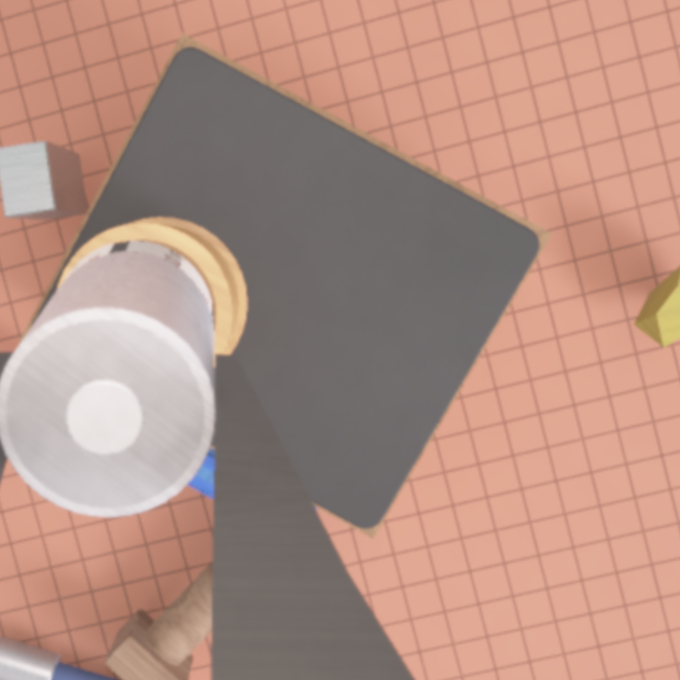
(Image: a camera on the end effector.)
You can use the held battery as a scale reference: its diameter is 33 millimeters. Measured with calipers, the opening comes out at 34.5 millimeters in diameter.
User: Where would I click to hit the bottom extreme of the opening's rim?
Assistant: (143, 386)
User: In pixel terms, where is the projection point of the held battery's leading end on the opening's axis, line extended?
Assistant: (126, 322)
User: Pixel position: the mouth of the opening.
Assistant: (142, 313)
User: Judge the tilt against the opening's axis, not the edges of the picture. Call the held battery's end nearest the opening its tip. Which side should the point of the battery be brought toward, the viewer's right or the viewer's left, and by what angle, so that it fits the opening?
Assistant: The viewer's right, 4°
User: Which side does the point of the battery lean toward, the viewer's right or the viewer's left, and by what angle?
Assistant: The viewer's left, 4°
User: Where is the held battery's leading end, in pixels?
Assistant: (134, 318)
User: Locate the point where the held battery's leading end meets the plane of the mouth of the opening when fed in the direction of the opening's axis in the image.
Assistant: (150, 309)
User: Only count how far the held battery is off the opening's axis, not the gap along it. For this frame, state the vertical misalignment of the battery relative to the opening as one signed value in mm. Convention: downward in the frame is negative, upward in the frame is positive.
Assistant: +1 mm
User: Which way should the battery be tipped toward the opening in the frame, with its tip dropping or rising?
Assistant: dropping
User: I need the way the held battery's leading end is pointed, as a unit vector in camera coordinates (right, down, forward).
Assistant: [0.01, -0.23, 0.97]
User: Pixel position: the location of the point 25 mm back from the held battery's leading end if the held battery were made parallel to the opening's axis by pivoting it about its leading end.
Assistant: (114, 329)
